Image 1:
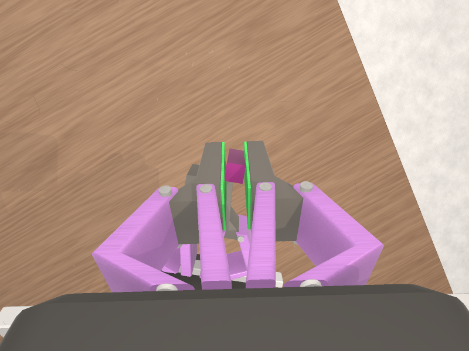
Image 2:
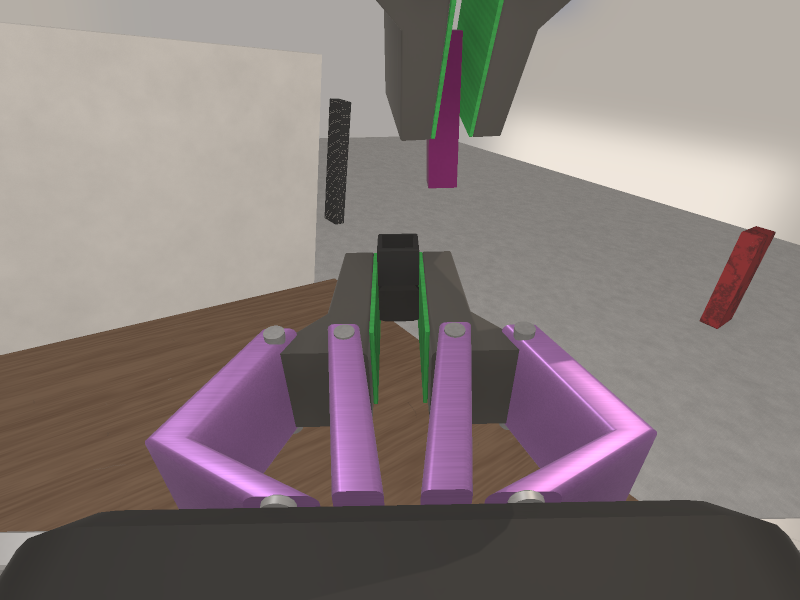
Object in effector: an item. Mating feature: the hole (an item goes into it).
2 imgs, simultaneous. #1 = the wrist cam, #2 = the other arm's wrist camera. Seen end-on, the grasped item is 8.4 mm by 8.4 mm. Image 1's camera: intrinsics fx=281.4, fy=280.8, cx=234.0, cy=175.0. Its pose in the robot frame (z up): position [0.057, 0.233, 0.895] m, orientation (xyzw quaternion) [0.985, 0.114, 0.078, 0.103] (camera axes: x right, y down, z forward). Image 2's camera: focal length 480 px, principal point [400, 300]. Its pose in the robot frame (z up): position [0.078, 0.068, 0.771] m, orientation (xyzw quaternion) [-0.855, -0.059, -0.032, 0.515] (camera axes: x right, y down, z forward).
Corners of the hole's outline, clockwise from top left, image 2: [382, 235], [413, 234], [414, 247], [381, 248]
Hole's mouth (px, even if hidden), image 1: [209, 180]
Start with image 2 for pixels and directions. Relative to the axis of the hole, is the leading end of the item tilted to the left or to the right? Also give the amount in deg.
0°
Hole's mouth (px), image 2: [397, 241]
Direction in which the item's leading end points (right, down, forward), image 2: [0.02, 0.86, 0.51]
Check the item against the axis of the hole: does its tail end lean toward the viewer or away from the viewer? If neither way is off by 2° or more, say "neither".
neither
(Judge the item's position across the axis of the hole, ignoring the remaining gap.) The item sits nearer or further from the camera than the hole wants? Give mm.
Further, 20.0 mm.
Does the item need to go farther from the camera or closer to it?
Closer to the camera, by 20.0 mm.
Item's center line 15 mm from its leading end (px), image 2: [442, 132]
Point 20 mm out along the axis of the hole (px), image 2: [396, 169]
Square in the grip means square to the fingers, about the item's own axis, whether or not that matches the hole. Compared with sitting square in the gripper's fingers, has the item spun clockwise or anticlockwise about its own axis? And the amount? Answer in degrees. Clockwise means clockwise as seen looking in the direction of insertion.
11° clockwise
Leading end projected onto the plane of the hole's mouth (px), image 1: [235, 153]
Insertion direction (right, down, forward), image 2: [0.01, 0.86, 0.51]
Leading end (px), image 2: [441, 183]
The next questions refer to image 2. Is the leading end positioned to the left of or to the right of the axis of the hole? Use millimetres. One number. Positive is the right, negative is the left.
+12.4
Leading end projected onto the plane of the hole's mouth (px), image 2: [440, 215]
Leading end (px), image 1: [235, 156]
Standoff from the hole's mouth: 10.2 mm
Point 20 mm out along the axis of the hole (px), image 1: [206, 189]
